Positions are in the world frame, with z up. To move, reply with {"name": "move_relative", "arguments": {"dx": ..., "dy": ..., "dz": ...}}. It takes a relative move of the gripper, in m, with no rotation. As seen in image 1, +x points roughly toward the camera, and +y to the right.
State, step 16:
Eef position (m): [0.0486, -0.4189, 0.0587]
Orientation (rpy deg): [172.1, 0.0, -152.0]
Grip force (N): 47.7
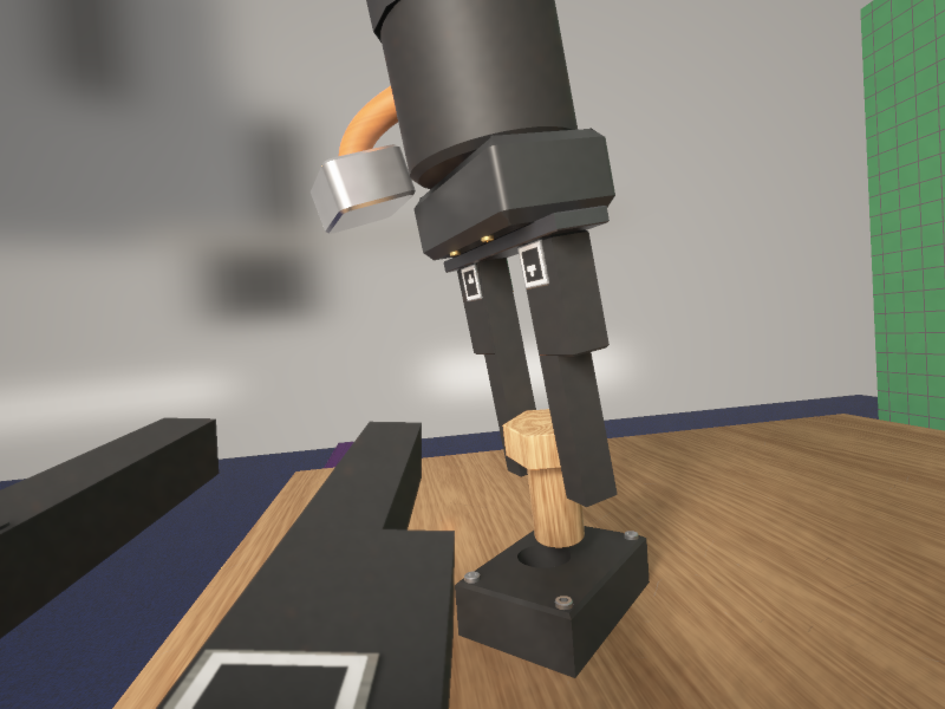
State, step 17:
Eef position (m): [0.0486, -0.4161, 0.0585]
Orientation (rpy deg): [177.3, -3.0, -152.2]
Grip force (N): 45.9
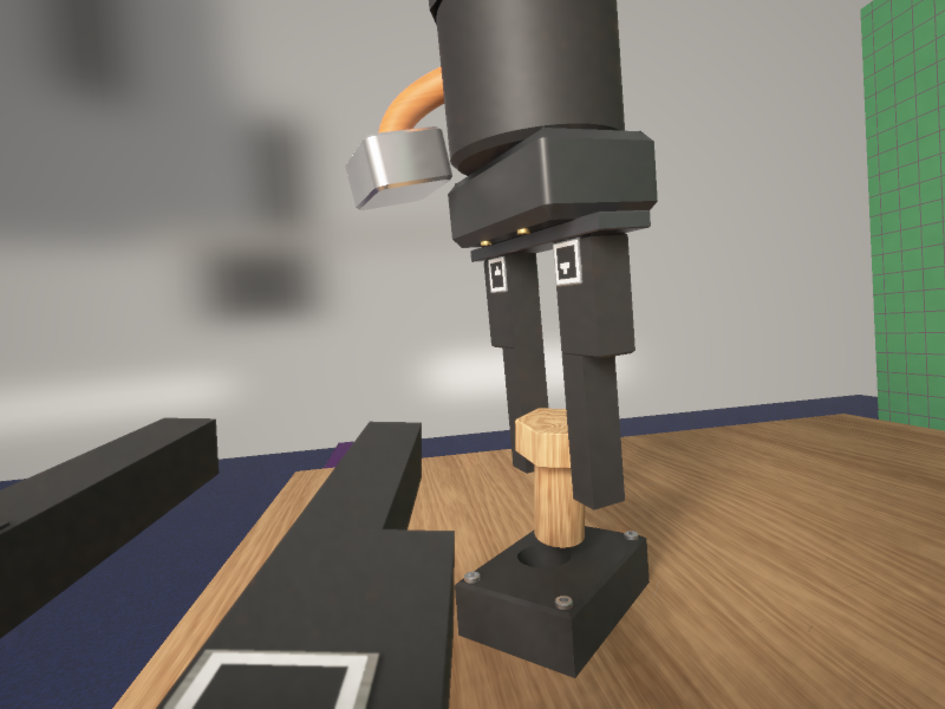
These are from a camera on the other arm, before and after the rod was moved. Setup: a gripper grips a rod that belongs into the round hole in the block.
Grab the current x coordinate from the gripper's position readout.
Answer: 0.0486 m
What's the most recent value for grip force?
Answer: 45.9 N
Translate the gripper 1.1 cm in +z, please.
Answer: {"name": "move_relative", "arguments": {"dx": 0.0000, "dy": 0.0000, "dz": 0.0110}}
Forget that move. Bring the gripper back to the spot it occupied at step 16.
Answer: {"name": "move_relative", "arguments": {"dx": 0.0000, "dy": -0.0028, "dz": 0.0002}}
